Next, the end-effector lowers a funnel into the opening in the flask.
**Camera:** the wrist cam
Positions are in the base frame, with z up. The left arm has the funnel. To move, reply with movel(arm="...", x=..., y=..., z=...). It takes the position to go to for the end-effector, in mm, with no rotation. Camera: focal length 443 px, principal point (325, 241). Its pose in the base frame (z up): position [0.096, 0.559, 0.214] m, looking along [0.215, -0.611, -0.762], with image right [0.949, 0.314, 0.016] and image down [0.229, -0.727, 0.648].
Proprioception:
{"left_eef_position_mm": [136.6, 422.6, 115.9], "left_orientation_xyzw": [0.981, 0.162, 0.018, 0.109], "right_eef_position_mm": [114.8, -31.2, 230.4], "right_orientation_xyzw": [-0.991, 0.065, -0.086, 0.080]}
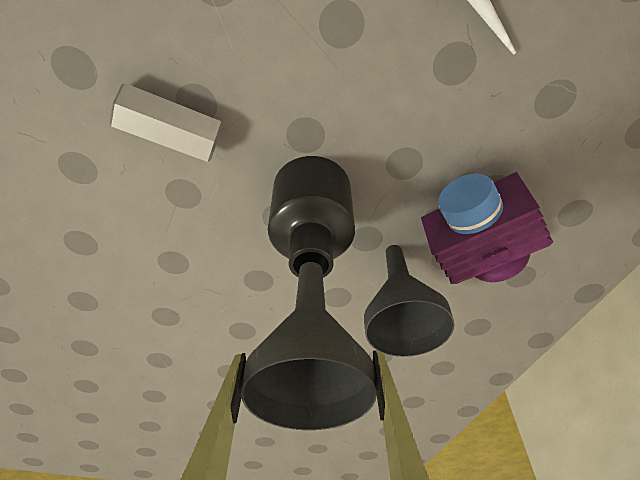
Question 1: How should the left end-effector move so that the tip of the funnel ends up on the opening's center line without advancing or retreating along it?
movel(arm="left", x=136.6, y=422.6, z=115.9)
